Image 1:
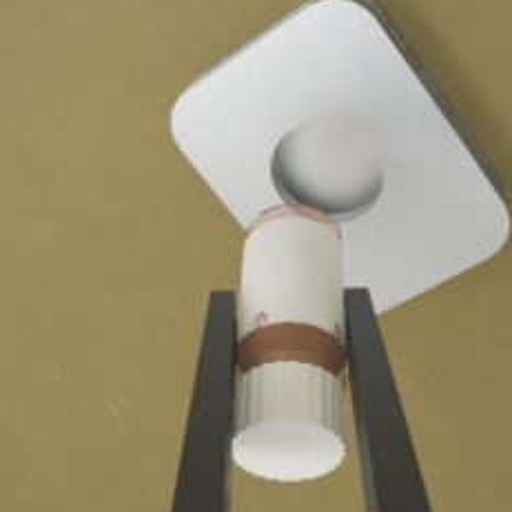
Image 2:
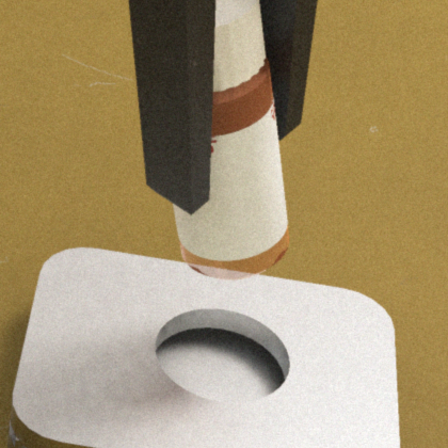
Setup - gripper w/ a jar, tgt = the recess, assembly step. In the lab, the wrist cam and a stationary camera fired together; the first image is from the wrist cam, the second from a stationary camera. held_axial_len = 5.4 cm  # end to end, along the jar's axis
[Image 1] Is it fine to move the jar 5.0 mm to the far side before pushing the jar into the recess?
Not yet. That move goes the wrong way. Swing the jar's tail end 13° left and 9° to the near side, pivoting on its leading end. Shift the jar 5.0 mm to the near side. Then push it straight in.
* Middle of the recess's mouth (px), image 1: (326,173)
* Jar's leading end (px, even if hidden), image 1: (294,233)
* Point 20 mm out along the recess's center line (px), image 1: (310,214)
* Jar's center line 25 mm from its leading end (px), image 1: (291,323)
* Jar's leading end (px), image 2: (236,252)
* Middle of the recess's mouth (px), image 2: (222,354)
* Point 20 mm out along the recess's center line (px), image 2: (240,276)
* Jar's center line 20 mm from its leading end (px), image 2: (223,166)
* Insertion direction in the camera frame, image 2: [-0.08, 0.75, 0.65]
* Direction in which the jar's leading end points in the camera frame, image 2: [0.20, 0.76, 0.61]
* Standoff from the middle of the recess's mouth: 21.4 mm
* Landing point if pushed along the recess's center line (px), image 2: (217,335)
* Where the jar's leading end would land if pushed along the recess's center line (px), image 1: (312,188)
